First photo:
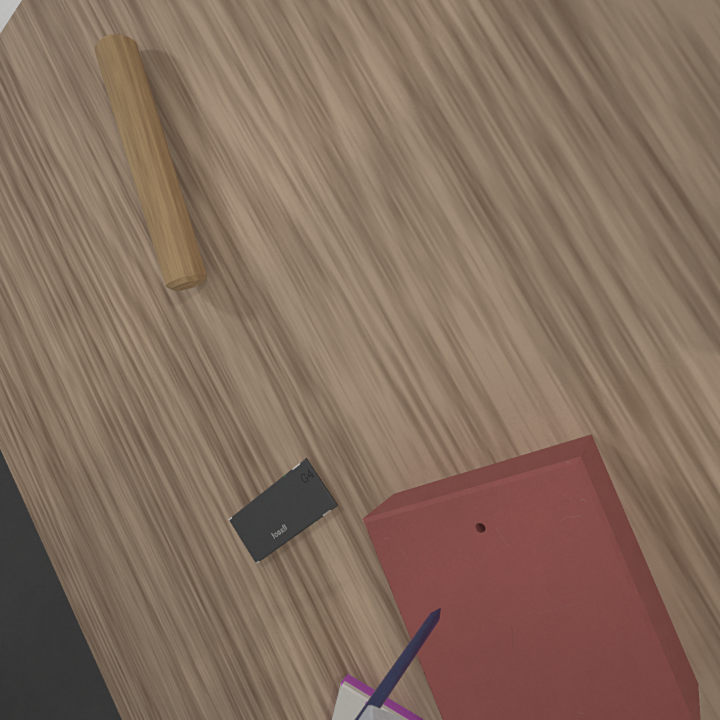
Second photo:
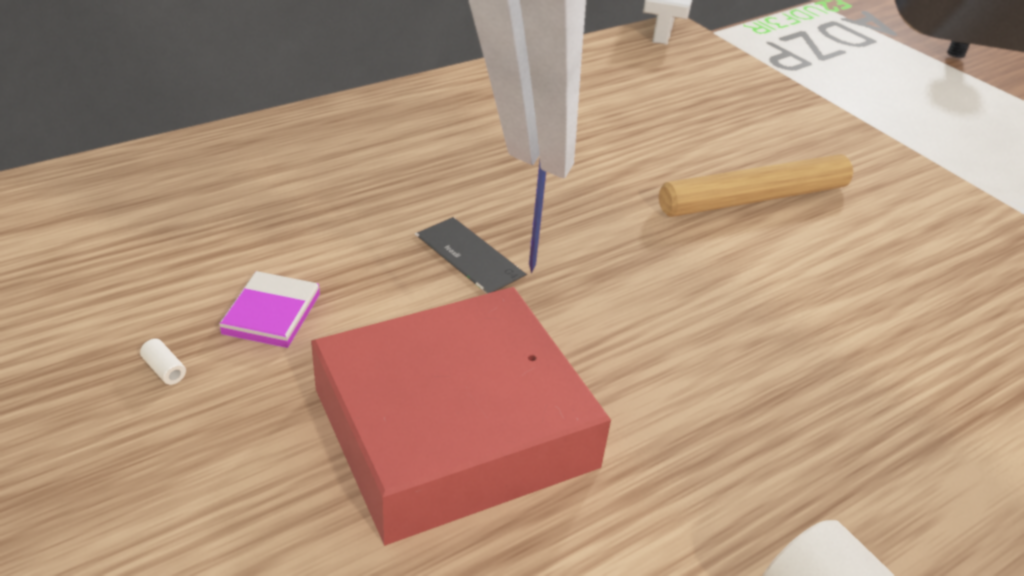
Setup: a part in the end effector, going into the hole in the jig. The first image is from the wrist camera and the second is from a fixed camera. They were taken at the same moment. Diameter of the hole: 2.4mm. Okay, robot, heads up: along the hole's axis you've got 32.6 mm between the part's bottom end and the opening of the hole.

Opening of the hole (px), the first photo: (480, 528)
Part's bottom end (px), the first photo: (440, 608)
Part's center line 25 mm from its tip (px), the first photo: (384, 688)
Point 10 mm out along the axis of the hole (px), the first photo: (467, 545)
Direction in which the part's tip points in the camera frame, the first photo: [0.46, -0.13, 0.88]
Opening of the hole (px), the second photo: (532, 357)
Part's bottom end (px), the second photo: (531, 273)
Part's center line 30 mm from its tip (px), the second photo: (541, 177)
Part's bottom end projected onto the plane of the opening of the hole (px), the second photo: (521, 361)
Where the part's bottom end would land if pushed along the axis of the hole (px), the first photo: (486, 541)
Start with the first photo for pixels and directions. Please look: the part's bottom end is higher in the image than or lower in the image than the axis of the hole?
Lower
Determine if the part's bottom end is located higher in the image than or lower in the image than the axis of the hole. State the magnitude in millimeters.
Lower, 3.0 mm
